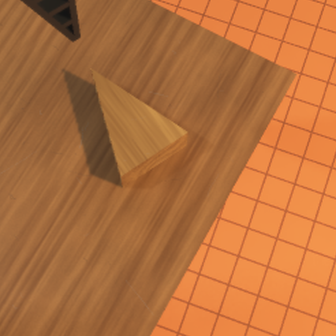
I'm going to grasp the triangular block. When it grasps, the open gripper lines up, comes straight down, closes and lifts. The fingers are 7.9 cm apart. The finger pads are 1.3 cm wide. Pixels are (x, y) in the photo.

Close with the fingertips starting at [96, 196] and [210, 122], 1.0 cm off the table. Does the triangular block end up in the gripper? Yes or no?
Yes
